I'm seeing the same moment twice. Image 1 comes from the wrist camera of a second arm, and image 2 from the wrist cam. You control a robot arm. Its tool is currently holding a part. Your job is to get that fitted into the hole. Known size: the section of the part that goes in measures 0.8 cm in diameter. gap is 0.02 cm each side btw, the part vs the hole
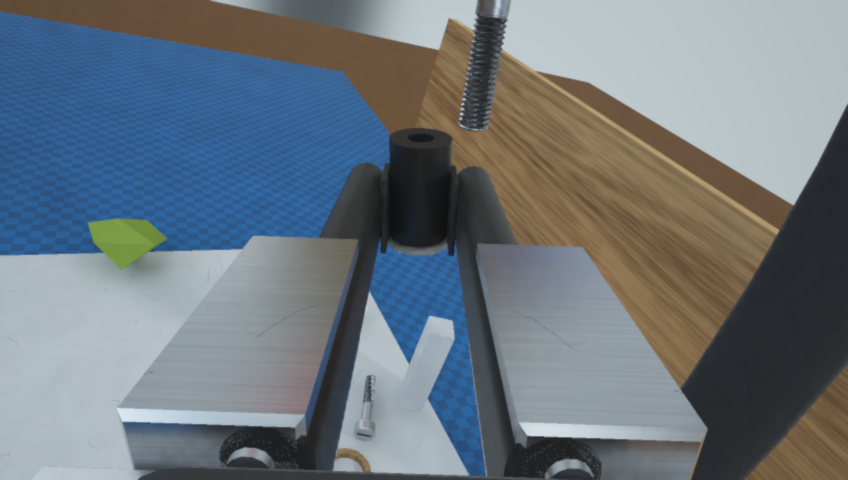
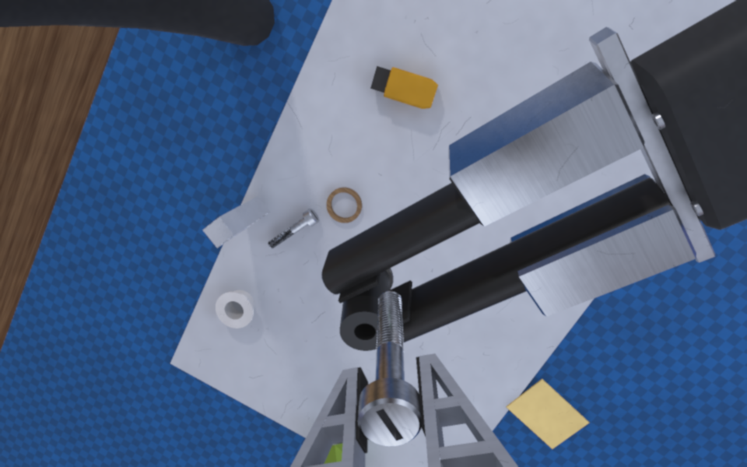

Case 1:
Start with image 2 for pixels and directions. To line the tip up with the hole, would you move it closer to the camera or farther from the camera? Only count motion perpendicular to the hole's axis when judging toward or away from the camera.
farther
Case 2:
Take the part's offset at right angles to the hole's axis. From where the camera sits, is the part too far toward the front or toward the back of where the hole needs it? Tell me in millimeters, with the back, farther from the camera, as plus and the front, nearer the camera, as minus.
-23.2 mm
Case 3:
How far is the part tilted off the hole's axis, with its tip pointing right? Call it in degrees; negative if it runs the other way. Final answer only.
1
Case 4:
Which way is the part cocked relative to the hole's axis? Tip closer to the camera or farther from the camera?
farther
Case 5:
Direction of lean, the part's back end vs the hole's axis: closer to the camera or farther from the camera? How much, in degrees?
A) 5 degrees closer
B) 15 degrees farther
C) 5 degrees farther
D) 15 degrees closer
A
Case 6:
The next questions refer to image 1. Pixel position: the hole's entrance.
x=420, y=137
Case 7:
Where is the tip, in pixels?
x=473, y=126
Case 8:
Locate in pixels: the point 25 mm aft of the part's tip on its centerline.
x=490, y=23
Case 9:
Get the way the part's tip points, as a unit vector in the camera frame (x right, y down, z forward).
[-0.10, 0.84, 0.54]
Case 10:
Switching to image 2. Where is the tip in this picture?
x=390, y=300
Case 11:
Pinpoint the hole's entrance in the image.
x=365, y=331
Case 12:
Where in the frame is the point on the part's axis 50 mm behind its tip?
x=389, y=414
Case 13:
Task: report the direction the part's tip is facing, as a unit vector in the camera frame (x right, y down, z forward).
[0.03, -0.42, 0.91]
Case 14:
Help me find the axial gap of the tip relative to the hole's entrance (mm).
10.4 mm
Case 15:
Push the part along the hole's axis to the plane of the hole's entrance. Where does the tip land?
x=389, y=282
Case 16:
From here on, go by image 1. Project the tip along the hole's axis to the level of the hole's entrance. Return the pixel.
x=470, y=164
